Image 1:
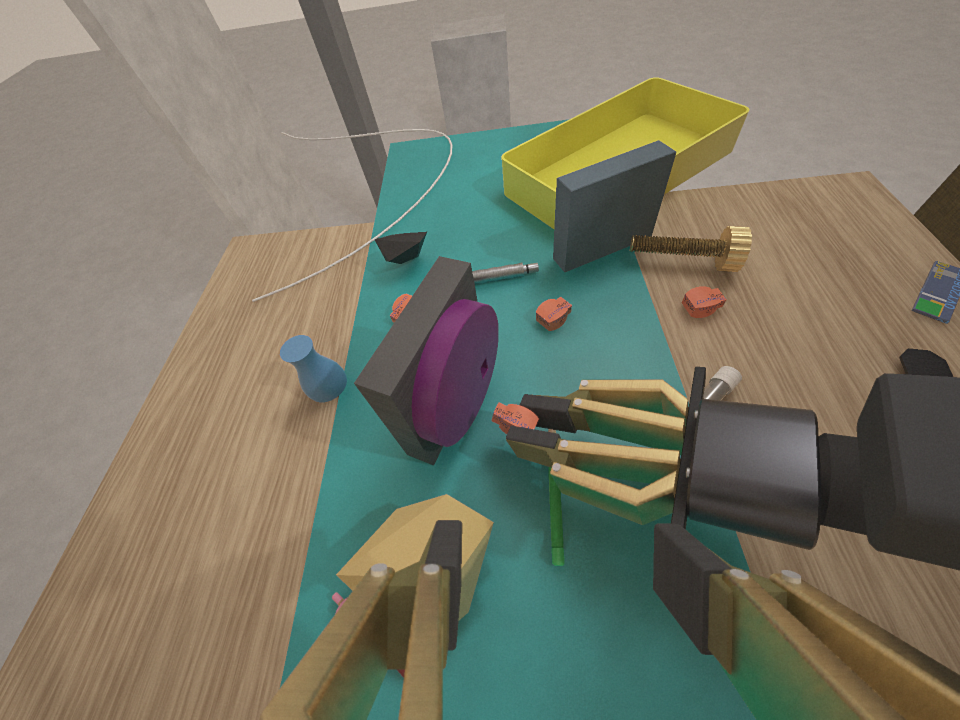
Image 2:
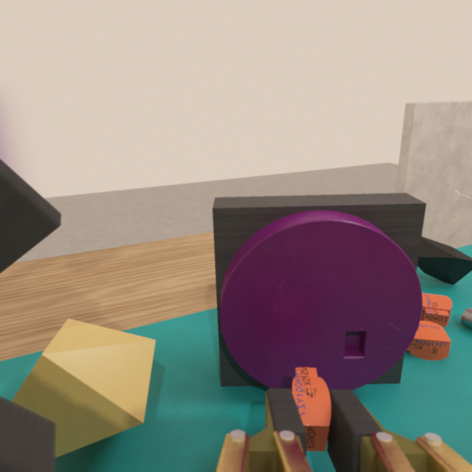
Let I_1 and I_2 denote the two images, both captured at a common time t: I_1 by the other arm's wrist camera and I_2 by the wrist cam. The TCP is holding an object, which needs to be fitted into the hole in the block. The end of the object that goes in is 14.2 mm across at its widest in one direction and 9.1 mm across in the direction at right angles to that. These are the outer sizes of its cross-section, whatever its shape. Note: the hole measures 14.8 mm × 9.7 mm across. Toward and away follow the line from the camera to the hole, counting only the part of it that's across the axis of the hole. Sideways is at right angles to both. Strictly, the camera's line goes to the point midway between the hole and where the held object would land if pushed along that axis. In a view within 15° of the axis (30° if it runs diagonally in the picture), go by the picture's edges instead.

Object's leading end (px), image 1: (494, 411)
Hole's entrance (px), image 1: (484, 368)
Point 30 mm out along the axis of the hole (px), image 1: (523, 380)
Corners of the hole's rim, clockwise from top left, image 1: (486, 357), (488, 368), (482, 379), (480, 368)
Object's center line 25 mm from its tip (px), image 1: (528, 427)
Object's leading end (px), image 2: (304, 377)
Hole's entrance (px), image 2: (355, 344)
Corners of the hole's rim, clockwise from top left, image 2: (346, 332), (366, 331), (363, 357), (344, 357)
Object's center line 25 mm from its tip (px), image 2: (311, 429)
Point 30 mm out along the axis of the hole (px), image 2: (376, 387)
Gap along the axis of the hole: 19.5 mm
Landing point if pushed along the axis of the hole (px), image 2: (298, 351)
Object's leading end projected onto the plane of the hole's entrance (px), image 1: (469, 403)
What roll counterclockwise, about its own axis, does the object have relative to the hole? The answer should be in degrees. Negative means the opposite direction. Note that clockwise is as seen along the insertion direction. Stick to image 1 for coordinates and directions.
0
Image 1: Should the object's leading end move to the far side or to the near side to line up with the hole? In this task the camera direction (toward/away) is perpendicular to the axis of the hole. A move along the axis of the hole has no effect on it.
Far side
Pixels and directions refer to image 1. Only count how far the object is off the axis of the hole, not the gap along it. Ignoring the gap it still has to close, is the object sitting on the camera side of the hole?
Yes
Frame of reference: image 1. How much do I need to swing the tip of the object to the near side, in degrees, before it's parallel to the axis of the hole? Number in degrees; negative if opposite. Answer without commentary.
-8
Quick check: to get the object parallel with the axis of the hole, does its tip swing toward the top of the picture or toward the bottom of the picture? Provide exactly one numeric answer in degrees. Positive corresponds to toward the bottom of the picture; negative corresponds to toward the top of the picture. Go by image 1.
+7
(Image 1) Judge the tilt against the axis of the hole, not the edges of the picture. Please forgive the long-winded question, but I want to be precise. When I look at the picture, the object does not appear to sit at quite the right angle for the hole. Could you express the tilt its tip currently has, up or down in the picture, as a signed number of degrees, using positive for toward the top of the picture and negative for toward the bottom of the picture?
+7°
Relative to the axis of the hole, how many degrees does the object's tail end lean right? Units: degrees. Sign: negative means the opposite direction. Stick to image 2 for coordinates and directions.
-6
